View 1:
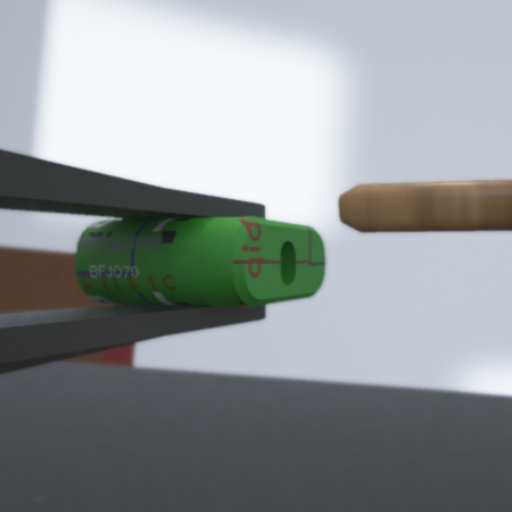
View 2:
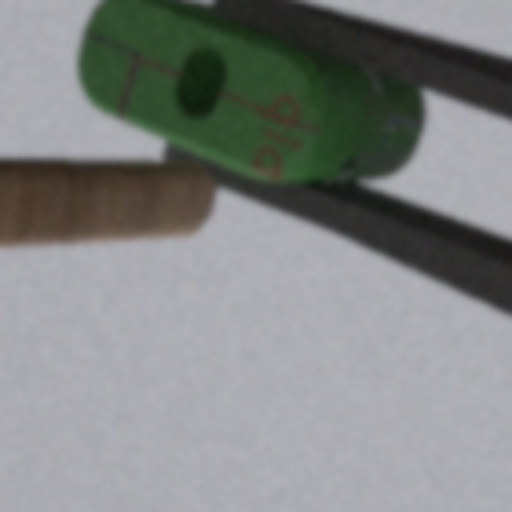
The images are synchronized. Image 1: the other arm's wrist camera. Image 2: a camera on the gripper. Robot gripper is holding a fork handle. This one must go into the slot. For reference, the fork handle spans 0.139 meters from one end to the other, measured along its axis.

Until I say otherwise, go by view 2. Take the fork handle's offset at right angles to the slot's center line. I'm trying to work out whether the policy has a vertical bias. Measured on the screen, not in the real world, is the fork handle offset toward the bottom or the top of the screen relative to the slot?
Bottom
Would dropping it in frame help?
No
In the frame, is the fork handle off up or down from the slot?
down
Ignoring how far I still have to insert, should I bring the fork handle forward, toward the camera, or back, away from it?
I should bring it back.
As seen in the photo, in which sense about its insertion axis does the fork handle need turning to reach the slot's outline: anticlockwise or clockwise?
clockwise
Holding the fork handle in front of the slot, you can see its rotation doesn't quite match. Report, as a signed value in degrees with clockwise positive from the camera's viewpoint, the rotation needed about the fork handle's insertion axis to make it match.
+7.8 degrees
